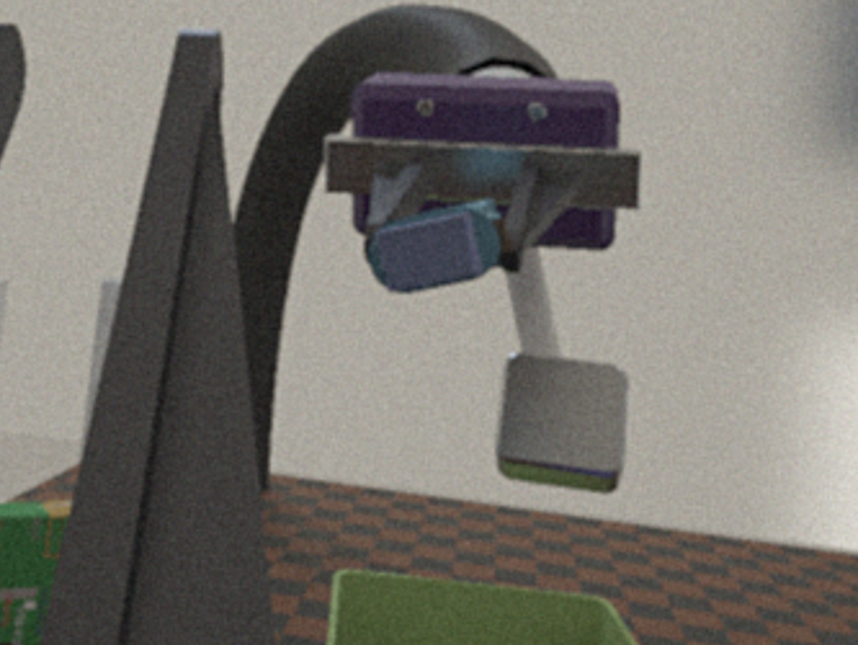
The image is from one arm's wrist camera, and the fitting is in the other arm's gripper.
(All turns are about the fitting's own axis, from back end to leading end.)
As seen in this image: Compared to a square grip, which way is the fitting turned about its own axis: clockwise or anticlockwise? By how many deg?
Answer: anticlockwise, 15 degrees

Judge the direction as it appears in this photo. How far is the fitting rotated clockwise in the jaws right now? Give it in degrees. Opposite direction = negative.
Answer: -15
